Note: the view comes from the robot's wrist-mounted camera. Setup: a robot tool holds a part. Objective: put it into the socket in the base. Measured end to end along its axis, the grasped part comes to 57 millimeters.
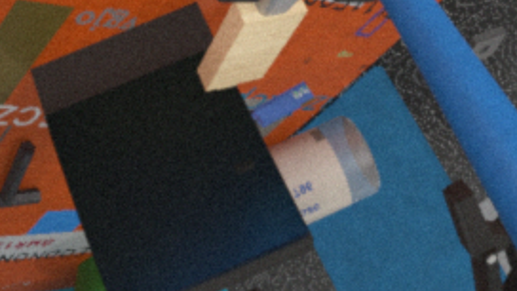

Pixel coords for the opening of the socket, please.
[244, 166]
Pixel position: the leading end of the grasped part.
[224, 83]
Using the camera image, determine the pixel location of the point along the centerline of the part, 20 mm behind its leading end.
[247, 45]
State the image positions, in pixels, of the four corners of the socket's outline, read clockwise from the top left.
[232, 165], [251, 157], [255, 166], [237, 174]
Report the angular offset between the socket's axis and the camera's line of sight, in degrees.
19.9
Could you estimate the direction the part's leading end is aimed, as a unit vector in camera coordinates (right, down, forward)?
[-0.35, 0.58, 0.73]
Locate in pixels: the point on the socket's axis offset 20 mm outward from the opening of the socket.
[238, 144]
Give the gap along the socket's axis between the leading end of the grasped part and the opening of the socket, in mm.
55.0
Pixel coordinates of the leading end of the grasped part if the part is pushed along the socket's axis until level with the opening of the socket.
[242, 156]
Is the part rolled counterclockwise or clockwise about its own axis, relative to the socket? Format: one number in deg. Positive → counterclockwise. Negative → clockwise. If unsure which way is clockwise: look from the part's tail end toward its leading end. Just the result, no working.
-0.8
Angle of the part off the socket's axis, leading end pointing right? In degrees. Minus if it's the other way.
-22.2
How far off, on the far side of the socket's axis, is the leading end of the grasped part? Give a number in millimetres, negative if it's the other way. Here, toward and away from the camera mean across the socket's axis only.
3.5
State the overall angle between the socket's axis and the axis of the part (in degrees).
22.3
